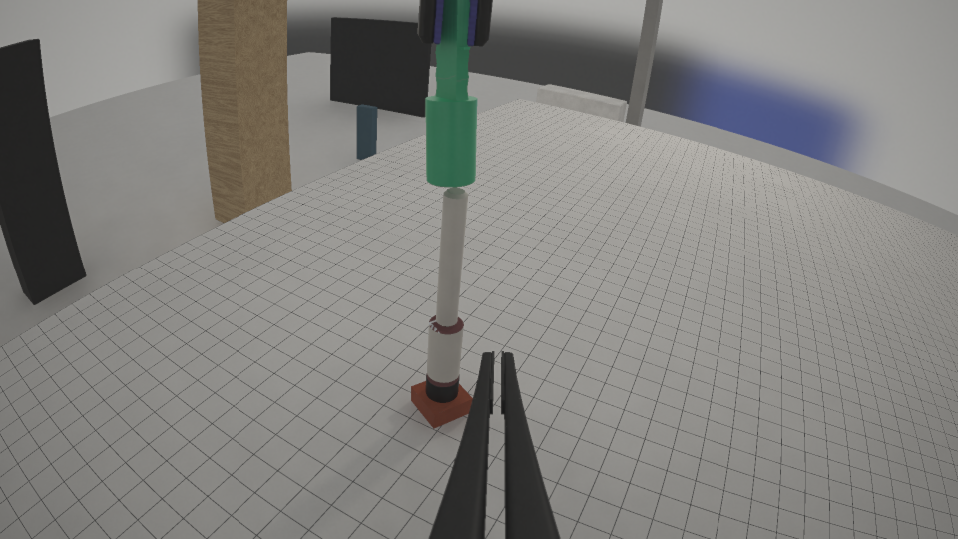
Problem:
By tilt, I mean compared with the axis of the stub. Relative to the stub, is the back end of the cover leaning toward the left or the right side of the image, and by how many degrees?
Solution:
Toward the left side, 4 degrees

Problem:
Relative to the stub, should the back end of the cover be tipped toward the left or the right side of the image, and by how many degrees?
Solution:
Toward the right side, 4 degrees

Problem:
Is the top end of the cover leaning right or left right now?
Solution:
Left

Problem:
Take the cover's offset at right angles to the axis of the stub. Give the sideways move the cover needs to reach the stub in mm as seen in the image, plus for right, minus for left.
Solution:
+1.7 mm

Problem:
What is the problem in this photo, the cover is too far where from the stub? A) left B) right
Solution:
A

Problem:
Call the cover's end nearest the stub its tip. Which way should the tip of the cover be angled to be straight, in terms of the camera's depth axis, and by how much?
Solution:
Away from the camera, 4°

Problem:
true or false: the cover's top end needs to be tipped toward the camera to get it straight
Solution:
true
